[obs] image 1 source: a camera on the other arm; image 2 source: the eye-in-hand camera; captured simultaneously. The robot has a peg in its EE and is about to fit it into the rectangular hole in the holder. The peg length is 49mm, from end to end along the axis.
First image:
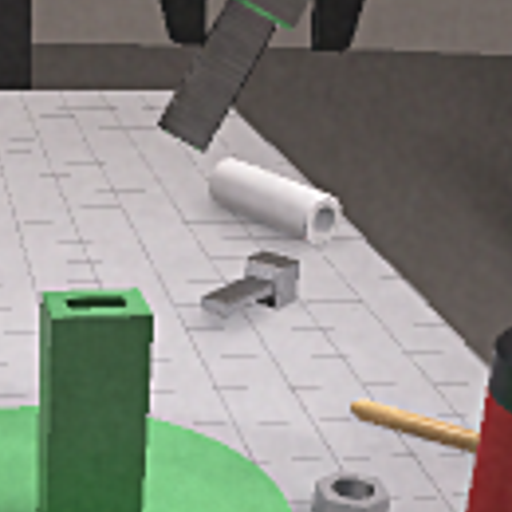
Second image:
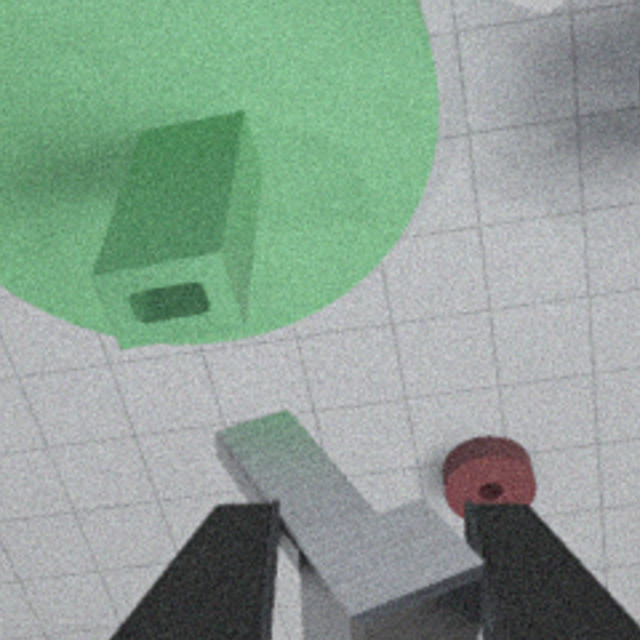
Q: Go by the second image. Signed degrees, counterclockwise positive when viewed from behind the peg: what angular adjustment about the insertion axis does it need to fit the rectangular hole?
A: +12

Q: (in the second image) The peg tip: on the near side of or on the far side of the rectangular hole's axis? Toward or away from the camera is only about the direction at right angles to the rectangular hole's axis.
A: near side

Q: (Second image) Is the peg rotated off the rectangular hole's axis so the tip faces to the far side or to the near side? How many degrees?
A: far side, 12°

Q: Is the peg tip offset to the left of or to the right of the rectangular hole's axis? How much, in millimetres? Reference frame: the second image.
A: right, 16.8 mm

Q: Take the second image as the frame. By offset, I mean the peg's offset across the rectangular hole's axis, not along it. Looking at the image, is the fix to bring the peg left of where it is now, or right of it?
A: The fix is to bring it left.

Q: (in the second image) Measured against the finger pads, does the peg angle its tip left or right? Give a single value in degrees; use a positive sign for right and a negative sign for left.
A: -27
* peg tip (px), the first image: [180, 138]
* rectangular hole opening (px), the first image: [96, 301]
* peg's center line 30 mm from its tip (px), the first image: [245, 23]
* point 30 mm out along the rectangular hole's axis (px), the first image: [100, 177]
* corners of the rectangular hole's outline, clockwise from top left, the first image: [64, 297], [123, 295], [128, 306], [68, 308]
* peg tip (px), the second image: [253, 433]
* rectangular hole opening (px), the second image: [169, 304]
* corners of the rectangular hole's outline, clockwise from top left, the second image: [126, 294], [201, 281], [211, 313], [137, 326]
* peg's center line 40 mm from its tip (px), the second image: [385, 603]
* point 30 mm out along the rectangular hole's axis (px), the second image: [144, 411]
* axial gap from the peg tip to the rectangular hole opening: 39.0 mm
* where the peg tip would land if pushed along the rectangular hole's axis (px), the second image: [267, 288]
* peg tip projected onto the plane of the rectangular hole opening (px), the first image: [172, 300]

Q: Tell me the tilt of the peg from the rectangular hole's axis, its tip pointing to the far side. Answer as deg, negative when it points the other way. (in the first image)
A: -7

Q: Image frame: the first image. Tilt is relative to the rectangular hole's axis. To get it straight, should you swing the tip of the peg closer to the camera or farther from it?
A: farther
